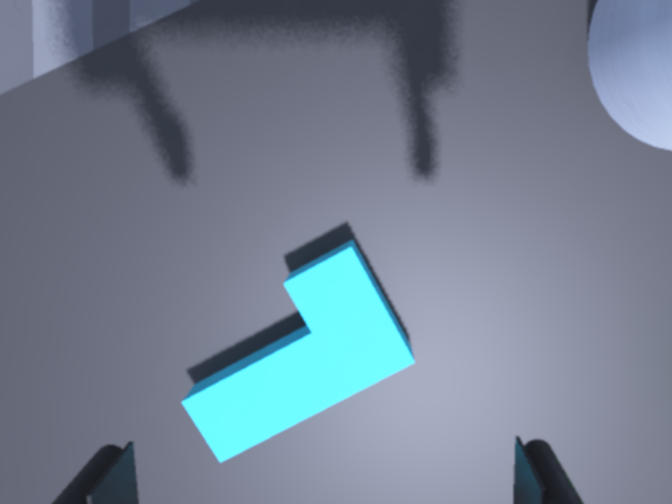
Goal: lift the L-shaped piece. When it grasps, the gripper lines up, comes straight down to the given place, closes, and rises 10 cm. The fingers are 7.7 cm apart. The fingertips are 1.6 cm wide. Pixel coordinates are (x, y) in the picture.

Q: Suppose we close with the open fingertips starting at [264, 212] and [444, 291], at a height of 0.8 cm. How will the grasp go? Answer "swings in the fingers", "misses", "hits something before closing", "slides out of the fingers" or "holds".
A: slides out of the fingers
